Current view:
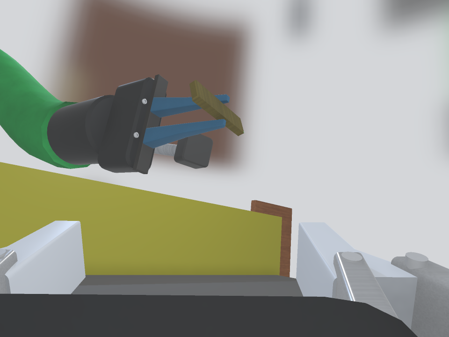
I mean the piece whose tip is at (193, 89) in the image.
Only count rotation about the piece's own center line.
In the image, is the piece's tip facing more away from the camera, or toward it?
Toward

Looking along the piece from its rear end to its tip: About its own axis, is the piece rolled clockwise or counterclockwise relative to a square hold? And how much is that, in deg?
22.2° clockwise

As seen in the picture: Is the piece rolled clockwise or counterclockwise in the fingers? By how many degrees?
22.2° counterclockwise
